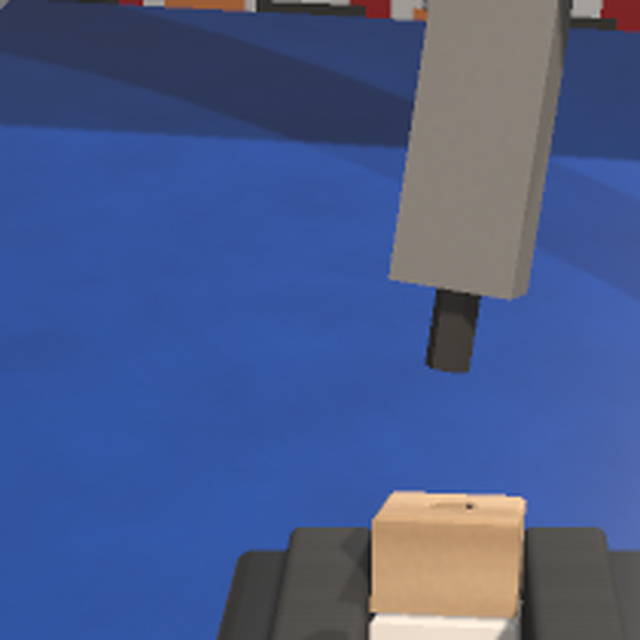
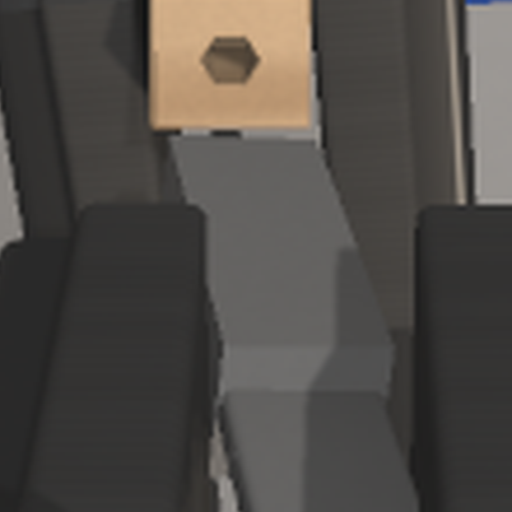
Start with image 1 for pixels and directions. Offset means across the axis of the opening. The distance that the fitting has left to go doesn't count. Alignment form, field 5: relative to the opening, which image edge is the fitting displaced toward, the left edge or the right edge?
Left edge
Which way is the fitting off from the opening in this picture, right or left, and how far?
Left, 0.6 mm
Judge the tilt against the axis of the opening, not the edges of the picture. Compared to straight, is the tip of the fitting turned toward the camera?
No
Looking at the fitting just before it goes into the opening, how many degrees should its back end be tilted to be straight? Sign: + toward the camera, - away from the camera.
-2°
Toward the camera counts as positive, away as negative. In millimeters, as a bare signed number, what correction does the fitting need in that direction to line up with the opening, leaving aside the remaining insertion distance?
-1.5
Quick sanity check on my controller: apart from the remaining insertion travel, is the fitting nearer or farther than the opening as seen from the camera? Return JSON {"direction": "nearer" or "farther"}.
{"direction": "nearer"}
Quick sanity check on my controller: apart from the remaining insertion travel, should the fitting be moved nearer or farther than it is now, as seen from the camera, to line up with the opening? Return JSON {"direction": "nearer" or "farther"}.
{"direction": "farther"}
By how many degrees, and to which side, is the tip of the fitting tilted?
7° to the left
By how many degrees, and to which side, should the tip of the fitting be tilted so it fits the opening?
7° to the right
